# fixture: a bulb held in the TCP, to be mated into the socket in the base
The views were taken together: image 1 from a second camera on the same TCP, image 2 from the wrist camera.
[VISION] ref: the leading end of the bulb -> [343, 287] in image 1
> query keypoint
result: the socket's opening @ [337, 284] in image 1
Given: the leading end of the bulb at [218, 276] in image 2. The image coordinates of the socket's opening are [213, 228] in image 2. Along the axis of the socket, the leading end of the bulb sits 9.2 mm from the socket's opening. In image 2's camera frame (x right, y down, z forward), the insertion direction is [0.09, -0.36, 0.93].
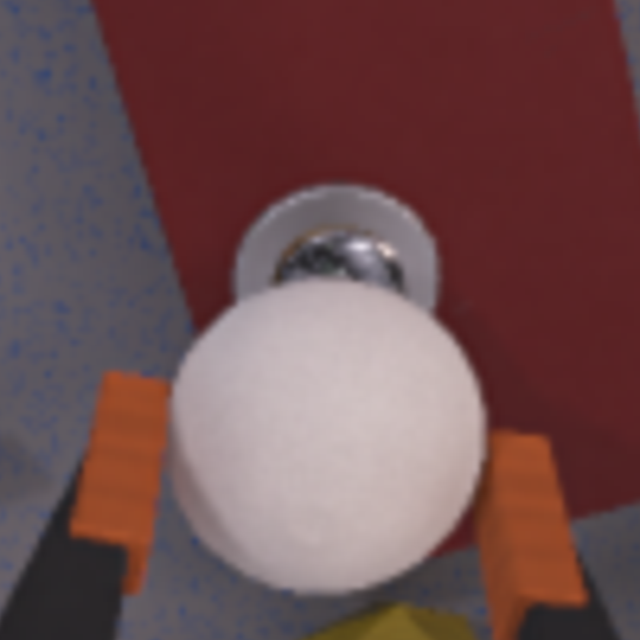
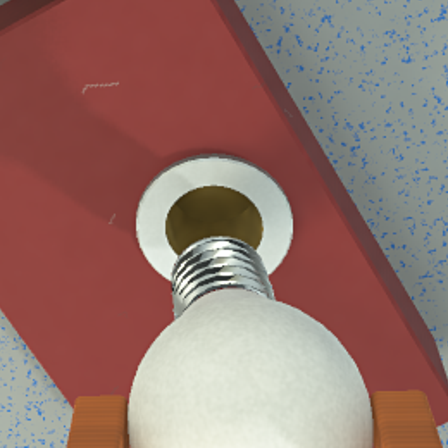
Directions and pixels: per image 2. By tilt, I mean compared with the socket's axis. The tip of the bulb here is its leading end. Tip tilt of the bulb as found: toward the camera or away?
As found, the tip is tilted 2° away from the camera.

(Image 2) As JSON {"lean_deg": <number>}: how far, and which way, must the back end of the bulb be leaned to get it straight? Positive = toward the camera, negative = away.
{"lean_deg": -2}

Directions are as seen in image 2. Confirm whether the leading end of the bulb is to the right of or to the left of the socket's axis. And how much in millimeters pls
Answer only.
Right, 0.5 mm

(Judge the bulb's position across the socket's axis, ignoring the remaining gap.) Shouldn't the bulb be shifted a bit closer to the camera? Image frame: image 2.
Yes

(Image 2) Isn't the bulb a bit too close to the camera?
No
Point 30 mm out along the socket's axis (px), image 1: [348, 391]
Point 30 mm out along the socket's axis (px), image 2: [216, 331]
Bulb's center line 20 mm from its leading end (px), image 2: [232, 346]
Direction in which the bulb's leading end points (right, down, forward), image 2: [-0.01, -0.33, 0.94]
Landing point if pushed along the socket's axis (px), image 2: [217, 247]
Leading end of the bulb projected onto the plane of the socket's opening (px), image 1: [340, 258]

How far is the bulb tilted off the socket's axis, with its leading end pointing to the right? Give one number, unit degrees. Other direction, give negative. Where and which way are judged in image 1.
6

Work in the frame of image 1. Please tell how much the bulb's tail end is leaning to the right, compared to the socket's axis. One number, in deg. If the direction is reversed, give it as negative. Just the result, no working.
-6
